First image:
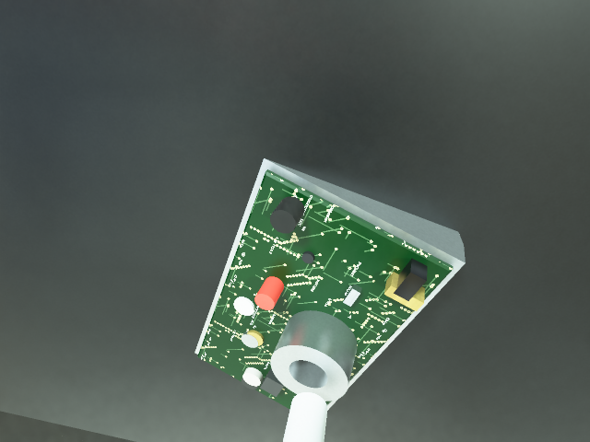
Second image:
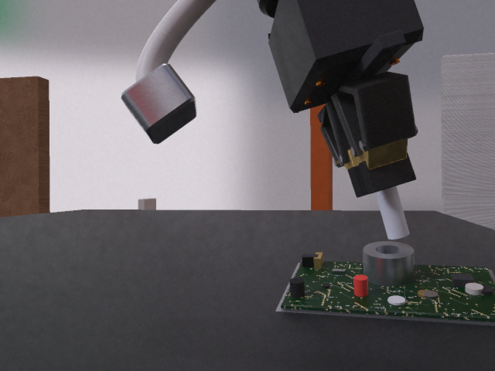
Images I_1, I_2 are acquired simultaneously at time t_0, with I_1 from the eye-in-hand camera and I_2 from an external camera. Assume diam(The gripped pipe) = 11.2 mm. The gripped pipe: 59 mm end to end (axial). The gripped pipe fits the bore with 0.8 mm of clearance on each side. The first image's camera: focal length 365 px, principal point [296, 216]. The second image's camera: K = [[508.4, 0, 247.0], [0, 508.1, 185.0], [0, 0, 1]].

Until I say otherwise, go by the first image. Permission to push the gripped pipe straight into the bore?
Not yet. Tilt the gripped pipe's tail end 6.3 degrees to the left and 13.4 degrees further from the camera, pivoting on its leading end. Shift the gripped pipe 3.5 mm to the left and 6.1 mm nearer to the camera. Then guide it straight in.
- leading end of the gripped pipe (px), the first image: [309, 406]
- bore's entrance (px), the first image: [308, 374]
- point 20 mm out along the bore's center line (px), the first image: [286, 436]
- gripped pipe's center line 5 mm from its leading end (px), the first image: [307, 420]
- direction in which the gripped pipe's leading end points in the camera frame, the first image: [0.17, -0.32, 0.93]
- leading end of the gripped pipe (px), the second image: [398, 235]
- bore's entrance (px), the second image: [388, 249]
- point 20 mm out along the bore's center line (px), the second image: [387, 212]
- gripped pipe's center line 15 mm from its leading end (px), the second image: [391, 208]
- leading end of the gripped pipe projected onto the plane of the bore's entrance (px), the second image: [398, 246]
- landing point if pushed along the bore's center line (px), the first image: [314, 389]
